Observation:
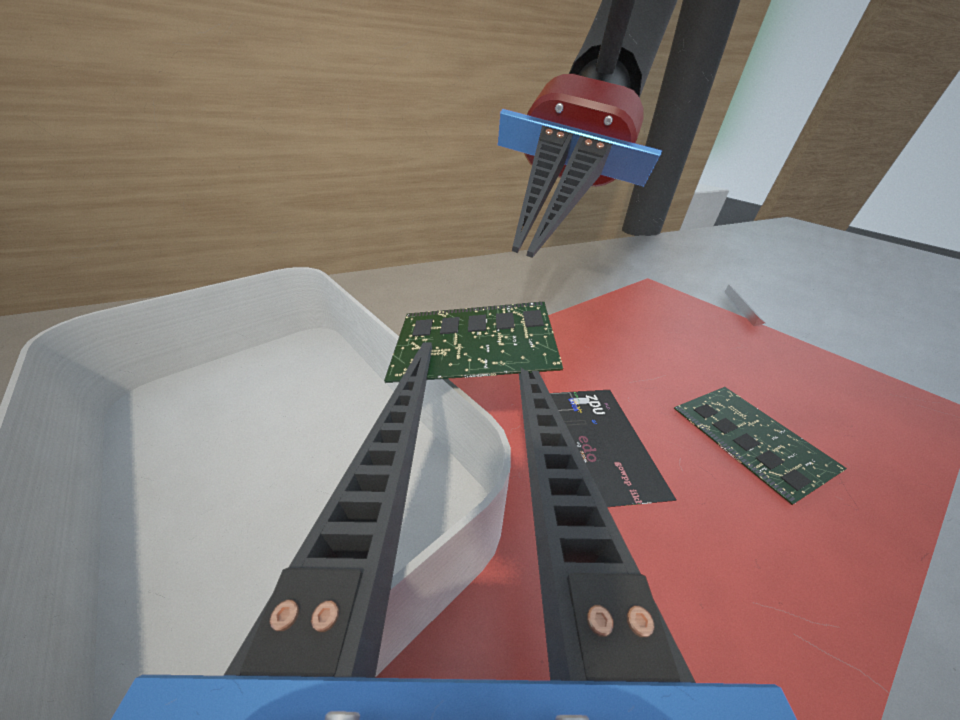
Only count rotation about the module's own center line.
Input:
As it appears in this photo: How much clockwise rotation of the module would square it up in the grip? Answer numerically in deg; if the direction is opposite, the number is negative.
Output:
+7
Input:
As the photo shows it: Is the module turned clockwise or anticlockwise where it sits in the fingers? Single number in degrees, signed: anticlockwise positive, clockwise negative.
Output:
+7
